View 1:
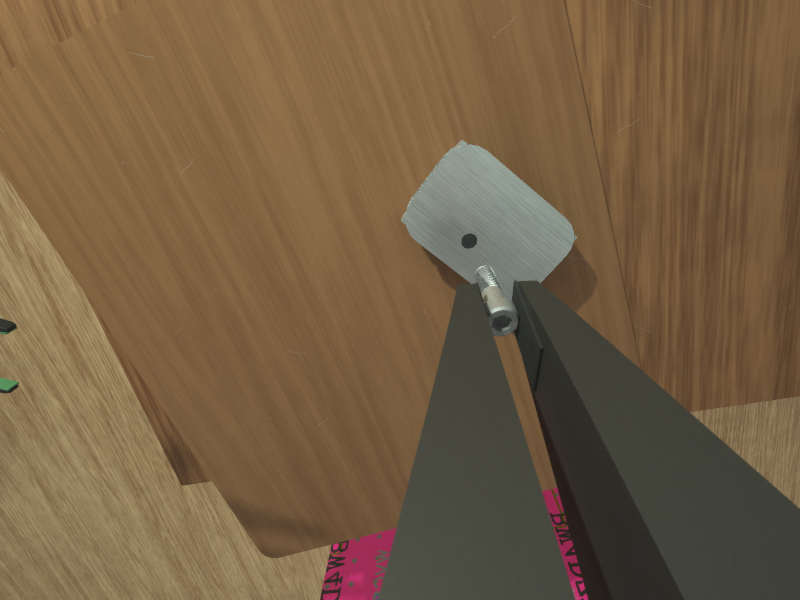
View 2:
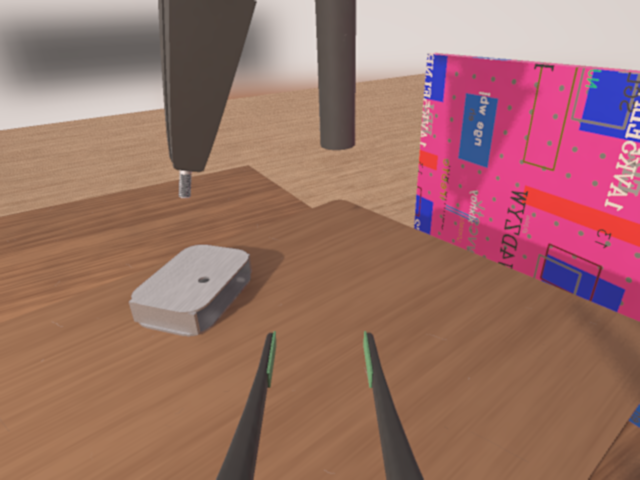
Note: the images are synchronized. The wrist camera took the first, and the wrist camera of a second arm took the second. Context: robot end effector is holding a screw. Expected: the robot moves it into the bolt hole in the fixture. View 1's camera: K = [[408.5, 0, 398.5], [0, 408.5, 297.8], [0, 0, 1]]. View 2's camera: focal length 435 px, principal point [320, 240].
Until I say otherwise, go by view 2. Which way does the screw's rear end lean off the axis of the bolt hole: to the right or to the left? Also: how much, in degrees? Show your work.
Tip at [184, 196]
10 mm back along its center line: [185, 182]
If it were straight, that would be at [182, 182]
The difference has a component of 3.3 px to the right
At about 1.56 px/mm, that's 3.3 / 1.56 = 2.1 mm
Its rear end leans asin(2.1 / 10) = 12° that way, so its tip points to the left
Answer: right, 12 degrees
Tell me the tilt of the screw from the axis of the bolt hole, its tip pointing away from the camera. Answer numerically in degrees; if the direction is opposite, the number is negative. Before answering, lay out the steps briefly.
Tip at [184, 196]
10 mm back along its center line: [185, 182]
If it were straight, that would be at [182, 182]
The difference has a component of 0.1 px further from the camera
At about 0.5 px/mm, that's 0.1 / 0.5 = 0.2 mm
Its rear end leans asin(0.2 / 10) = 1° that way, so its tip points nearer to the camera
Answer: -1
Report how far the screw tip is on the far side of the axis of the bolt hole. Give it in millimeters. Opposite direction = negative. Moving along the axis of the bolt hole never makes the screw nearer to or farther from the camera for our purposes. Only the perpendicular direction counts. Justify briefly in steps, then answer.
View 2: tip at [184, 196], bolt hole at [203, 279]
View 1: tip at [484, 273], bolt hole at [469, 241]
Let g be the gap along the axis, d the offset away from view 2's camera, and s the offset to the right in view 2
s ≈ -2.1 mm
In view 2 it looks 57.8 mm out along the axis: 0.85 g + 0.52 d = 57.8
In view 1 it looks -1.2 mm across the axis (right is positive): 0.85 d - 0.53 s = -1.2
Solving: g = 69.7 mm, d = -2.7 mm
Answer: -2.7
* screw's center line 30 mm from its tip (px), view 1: [499, 315]
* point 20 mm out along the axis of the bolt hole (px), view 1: [474, 249]
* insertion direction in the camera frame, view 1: [0.04, -0.35, 0.94]
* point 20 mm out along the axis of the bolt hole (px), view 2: [199, 257]
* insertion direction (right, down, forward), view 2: [0.03, 0.88, 0.47]
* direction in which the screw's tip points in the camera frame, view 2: [-0.15, 0.91, 0.38]
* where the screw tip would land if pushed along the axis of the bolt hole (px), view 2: [201, 282]
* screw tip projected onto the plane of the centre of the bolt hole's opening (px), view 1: [464, 237]
